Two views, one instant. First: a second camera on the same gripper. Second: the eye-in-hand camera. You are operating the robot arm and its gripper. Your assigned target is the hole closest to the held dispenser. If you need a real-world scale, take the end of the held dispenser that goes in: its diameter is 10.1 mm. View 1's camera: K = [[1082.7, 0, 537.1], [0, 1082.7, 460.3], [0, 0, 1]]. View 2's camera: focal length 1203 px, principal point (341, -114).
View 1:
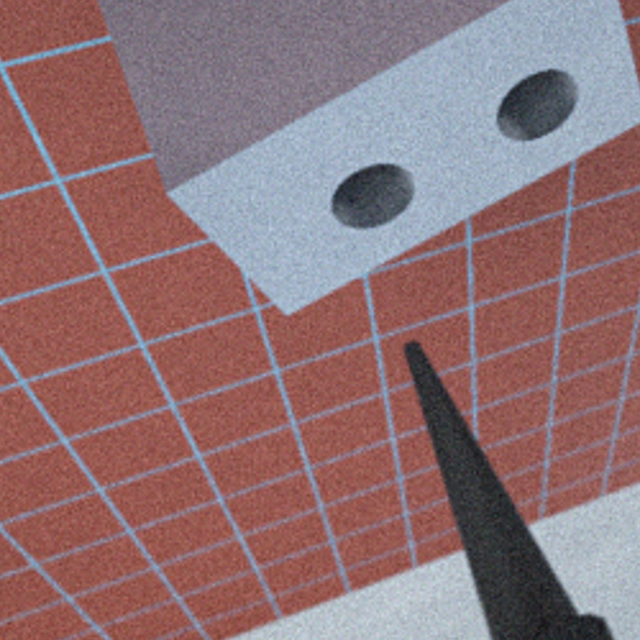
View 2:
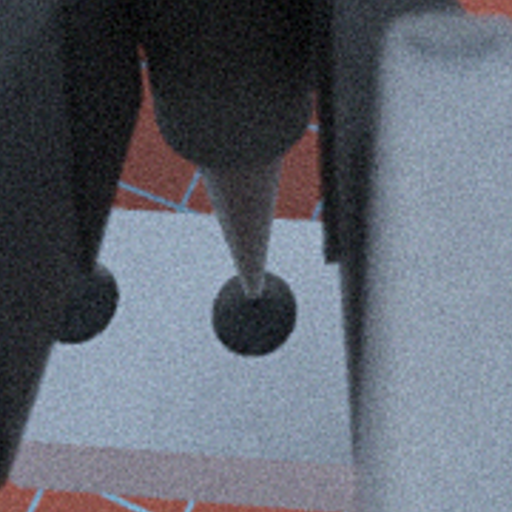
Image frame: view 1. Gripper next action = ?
Swing the held dispenser's back end 9° to the near side, pivoting on its tip. Move the held dispenser 3.5 mm right and 4.5 mm to the far side. Then slide it straight in.

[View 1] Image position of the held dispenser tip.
(410, 345)

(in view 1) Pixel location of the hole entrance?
(373, 197)

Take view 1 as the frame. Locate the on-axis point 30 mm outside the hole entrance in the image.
(458, 377)

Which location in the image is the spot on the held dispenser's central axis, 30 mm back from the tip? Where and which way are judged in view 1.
(512, 577)

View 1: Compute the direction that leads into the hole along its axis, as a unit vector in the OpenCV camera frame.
[-0.40, -0.82, 0.42]

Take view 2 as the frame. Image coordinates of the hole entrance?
(254, 312)

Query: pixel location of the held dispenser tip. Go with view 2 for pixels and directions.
(253, 290)

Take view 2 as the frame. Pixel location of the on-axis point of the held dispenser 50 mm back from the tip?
(226, 21)

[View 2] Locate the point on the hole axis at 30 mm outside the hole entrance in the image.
(229, 235)

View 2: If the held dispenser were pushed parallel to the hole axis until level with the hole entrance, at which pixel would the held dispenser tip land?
(271, 351)

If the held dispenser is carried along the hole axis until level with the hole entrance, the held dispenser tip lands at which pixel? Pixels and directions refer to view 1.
(338, 186)
